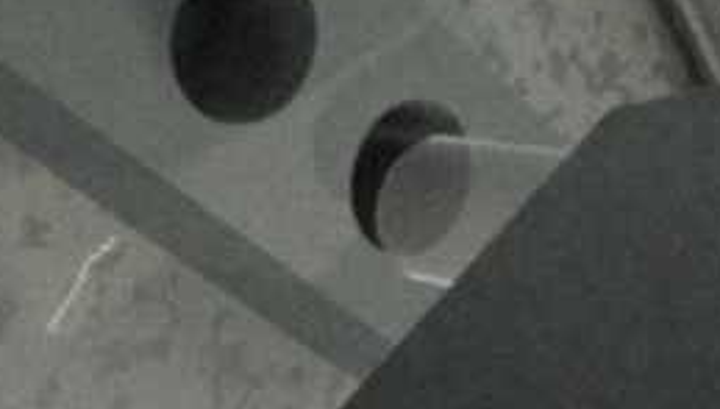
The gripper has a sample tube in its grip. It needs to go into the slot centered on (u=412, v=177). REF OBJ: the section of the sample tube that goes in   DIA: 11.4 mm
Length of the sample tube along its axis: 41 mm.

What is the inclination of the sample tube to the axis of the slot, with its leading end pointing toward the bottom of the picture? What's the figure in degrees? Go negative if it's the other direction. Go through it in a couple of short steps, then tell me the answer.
Leading end at [427, 206]
10 mm back along its center line: [515, 220]
If it were straight, that would be at [515, 220]
The difference has a component of 0.0 px toward the bottom of the picture
At about 13.38 px/mm, that's 0.0 / 13.38 = 0.0 mm
Its tail end leans asin(0.0 / 10) = 0° that way
Answer: 0

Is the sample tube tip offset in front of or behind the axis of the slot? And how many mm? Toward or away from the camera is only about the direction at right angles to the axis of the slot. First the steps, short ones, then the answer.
Leading end at [427, 206], slot at [412, 177]
Gap along the axis ≈ 16.4 mm
Pushed straight in, it lands at [299, 185]
Its miss has a component of 109.6 px toward the viewer
Scale that way ≈ 8.86 px/mm
Offset = 109.6 / 8.86 = 12.4 mm
Answer: in front, 12.4 mm
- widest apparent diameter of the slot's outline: 159 px
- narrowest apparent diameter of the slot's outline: 118 px
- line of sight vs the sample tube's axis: 42 deg
